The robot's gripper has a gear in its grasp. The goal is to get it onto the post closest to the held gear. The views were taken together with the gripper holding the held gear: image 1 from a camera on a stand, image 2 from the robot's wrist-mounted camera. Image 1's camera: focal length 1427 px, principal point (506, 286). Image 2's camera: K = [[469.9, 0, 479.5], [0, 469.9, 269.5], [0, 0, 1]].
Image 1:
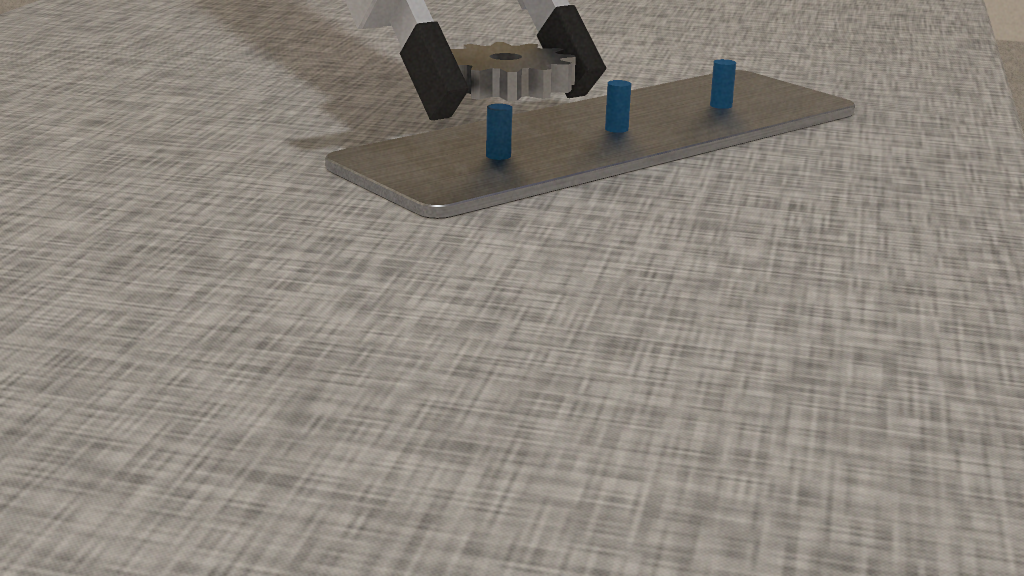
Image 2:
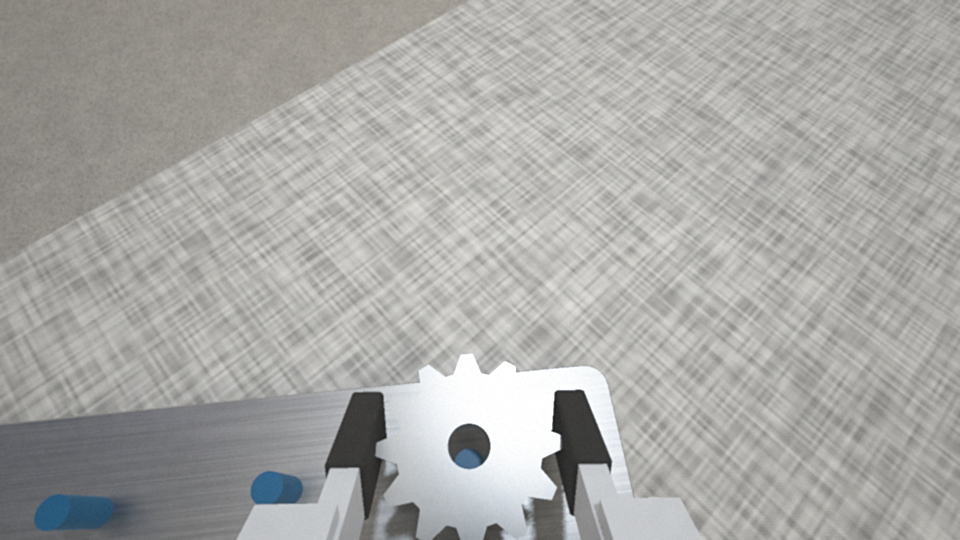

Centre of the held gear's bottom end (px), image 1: (505, 84)
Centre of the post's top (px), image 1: (499, 107)
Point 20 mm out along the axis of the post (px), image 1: (501, 52)
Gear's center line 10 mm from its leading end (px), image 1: (505, 56)
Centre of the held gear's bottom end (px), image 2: (469, 449)
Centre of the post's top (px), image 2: (469, 465)
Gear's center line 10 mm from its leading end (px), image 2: (469, 445)
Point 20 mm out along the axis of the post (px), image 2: (469, 457)
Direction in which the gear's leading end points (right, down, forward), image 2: [-0.01, 0.43, 0.90]
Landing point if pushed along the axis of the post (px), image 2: (469, 453)
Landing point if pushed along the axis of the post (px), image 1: (504, 109)

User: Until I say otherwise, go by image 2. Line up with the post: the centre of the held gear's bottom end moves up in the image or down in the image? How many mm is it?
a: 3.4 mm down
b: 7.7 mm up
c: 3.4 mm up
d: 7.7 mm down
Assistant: a

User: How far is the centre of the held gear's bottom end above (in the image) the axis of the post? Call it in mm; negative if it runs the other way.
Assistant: +3.4

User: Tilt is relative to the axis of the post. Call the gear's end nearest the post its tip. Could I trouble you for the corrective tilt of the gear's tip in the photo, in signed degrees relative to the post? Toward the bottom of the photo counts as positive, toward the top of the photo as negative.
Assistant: +1.9°

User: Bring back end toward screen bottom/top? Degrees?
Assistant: Toward screen top, 1.9°
